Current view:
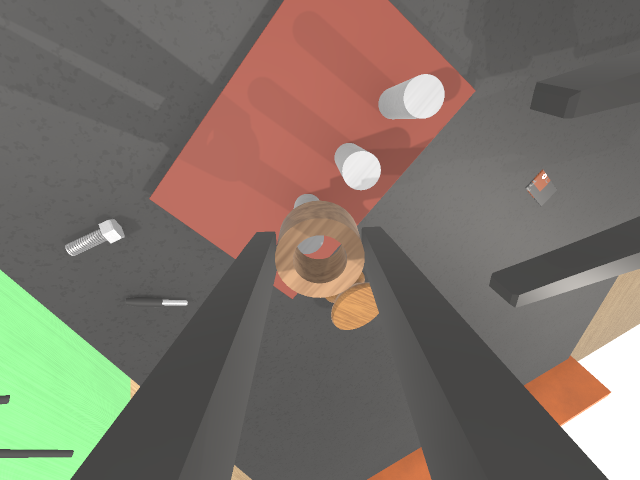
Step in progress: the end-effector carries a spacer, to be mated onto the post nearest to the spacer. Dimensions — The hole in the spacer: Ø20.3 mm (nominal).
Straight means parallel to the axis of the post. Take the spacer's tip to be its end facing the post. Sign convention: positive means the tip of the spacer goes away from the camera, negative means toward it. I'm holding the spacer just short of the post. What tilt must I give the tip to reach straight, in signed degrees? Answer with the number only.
6
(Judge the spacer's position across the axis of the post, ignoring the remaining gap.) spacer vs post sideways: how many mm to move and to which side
5.6 mm, left
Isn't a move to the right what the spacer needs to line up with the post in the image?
No
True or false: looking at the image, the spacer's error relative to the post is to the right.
True
